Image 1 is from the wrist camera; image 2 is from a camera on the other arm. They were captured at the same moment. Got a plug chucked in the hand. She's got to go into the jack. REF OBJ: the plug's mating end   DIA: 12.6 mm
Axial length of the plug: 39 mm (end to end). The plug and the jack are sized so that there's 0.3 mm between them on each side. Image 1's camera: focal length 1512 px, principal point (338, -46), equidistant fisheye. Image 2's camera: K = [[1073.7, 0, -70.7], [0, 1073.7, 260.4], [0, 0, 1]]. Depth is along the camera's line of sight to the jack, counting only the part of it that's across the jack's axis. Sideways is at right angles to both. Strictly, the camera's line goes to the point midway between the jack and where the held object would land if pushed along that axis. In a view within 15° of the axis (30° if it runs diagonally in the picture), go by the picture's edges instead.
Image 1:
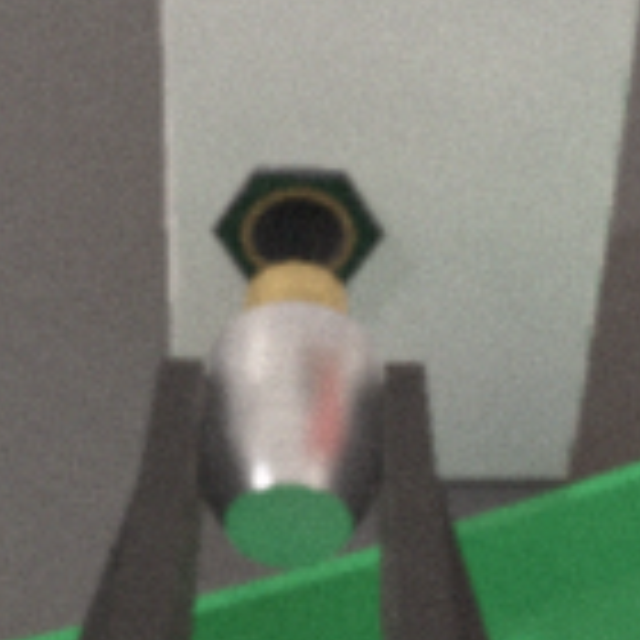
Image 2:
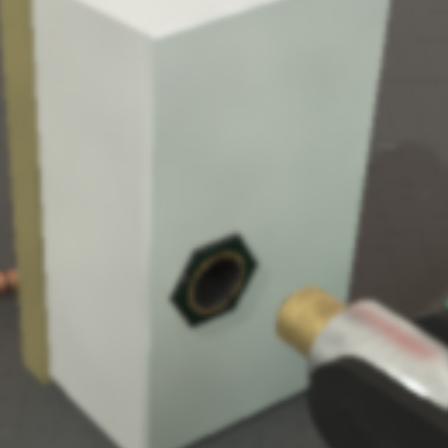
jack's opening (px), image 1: (298, 236)
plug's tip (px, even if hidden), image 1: (296, 296)
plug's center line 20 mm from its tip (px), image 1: (292, 403)
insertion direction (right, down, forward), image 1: [0.00, -0.41, 0.91]
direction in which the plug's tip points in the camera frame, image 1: [0.00, -0.41, 0.91]
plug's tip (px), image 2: (293, 309)
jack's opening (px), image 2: (216, 282)
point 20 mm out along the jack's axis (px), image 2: (281, 329)
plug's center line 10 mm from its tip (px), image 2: (330, 335)
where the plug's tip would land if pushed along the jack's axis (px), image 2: (218, 257)
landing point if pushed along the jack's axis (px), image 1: (299, 195)
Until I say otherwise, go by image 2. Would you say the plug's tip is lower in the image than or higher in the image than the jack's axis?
higher
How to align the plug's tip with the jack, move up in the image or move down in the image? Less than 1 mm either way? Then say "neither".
down
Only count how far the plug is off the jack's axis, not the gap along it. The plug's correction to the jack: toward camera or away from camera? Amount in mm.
Away from camera, 4.8 mm.
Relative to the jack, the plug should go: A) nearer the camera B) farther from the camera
B
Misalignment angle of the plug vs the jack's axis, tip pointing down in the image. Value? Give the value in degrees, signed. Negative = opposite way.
0
